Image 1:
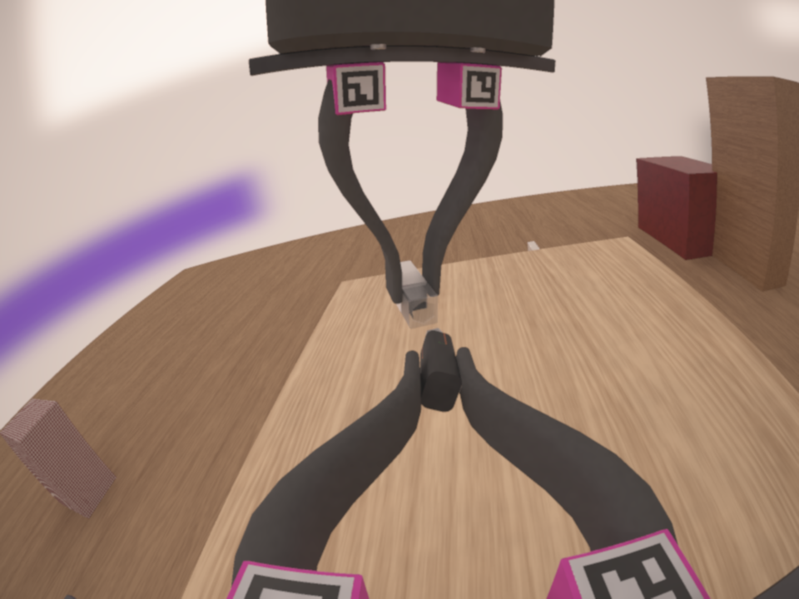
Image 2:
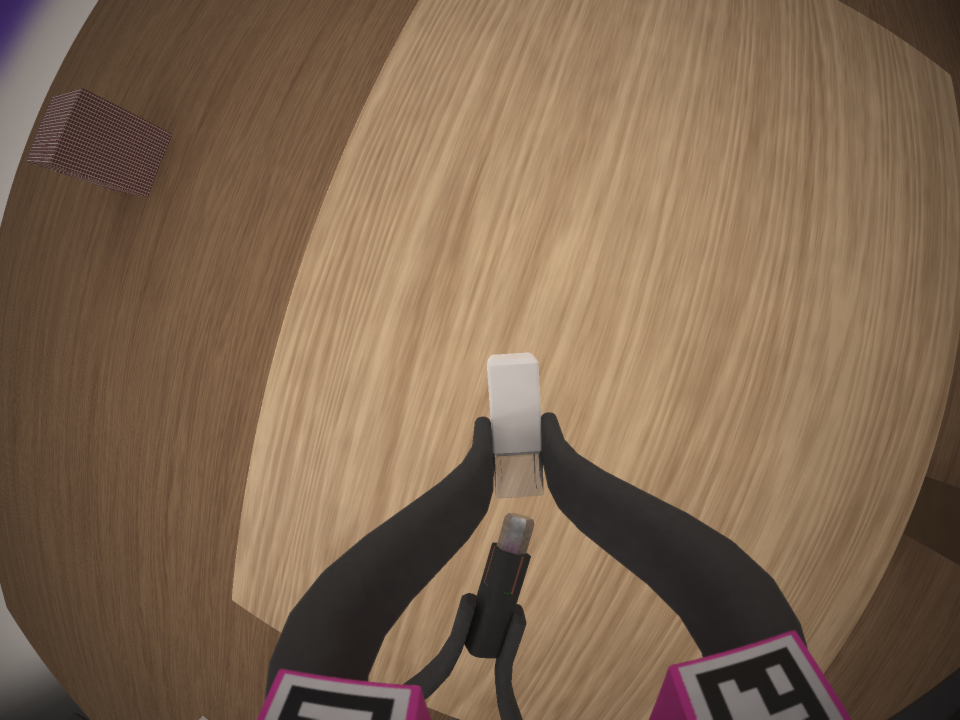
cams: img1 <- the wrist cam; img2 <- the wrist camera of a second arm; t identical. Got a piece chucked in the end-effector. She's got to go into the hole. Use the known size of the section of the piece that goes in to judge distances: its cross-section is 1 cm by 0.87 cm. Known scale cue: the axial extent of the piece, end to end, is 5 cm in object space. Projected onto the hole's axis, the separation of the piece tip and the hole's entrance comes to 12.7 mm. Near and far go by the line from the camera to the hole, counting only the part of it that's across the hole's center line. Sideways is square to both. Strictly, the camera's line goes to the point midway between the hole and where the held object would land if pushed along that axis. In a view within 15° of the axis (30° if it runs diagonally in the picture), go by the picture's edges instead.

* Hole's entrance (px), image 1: [423, 312]
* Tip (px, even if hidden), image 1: [434, 337]
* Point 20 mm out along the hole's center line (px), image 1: [440, 338]
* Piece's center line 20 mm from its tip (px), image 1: [436, 355]
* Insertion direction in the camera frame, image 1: [-0.29, -0.49, 0.82]
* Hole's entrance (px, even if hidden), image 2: [518, 486]
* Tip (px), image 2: [520, 516]
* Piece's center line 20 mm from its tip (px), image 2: [504, 572]
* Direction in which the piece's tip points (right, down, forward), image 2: [0.26, -0.95, 0.17]
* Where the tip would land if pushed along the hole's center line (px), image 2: [519, 480]
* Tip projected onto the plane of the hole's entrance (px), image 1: [424, 321]
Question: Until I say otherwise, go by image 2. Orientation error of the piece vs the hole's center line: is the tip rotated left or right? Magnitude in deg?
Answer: 18° right
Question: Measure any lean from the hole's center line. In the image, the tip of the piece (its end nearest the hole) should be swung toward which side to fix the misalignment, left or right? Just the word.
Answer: left
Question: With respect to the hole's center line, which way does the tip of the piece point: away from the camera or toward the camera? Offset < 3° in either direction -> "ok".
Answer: Away
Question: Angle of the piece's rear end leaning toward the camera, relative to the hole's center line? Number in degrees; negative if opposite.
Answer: 19
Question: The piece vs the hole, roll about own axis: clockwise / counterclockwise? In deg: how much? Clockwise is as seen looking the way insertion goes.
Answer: 19° clockwise
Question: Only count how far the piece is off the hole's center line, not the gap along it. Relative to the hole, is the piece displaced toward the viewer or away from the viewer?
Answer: Away from the viewer
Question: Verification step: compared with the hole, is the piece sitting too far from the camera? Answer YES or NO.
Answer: YES
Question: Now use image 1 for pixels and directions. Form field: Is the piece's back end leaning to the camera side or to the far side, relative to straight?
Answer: The back end leans 25° to the camera side.
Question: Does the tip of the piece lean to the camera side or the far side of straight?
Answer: It leans to the far side, by 25°.
